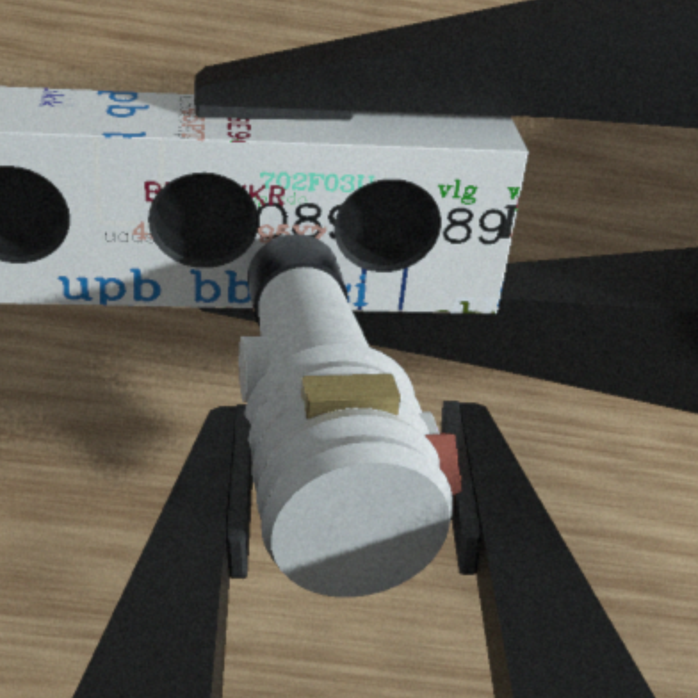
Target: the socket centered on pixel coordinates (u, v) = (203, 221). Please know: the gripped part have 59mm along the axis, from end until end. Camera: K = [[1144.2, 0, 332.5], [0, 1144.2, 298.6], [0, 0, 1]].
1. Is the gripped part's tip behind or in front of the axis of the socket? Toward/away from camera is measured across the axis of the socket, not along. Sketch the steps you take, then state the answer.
Tip at (292,272), socket at (203,221)
Gap along the axis ≈ 0.7 mm
Pushed straight in, it lands at (292,269)
Its miss has a component of 51.7 px away from the viewer
Scale that way ≈ 5.5 px/mm
Offset = 51.7 / 5.5 = 9.4 mm
So: behind

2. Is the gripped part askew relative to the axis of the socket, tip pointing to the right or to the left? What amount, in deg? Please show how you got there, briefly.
Tip at (292,272)
50 mm back along its center line: (348,482)
If it were straight, that would be at (315,492)
The difference has a component of 33.5 px to the right
At about 8.2 px/mm, that's 33.5 / 8.2 = 4.1 mm
Its back end leans asin(4.1 / 50) = 5° that way, so its tip points to the left
So: left, 5°

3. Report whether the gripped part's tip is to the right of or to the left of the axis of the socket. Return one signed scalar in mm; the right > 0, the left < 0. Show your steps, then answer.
Tip at (292,272), socket at (203,221)
Gap along the axis ≈ 0.7 mm
Pushed straight in, it lands at (292,269)
Its miss has a component of 86.2 px to the right
Scale that way ≈ 6.44 px/mm
Offset = 86.2 / 6.44 = 13.4 mm
So: 13.4

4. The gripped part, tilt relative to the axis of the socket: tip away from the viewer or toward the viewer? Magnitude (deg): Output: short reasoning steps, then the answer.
If it were straight, the gripped part would be seen about 33° from end-on
It's seen about 32° from end-on
Its back end leans 33 - 32 = 1° toward the viewer, so its tip points away from the viewer
So: away, 1°
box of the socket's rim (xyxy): [154, 177, 253, 263]
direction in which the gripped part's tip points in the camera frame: [-0.16, -0.53, 0.83]
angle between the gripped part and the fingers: 9°
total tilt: 5°
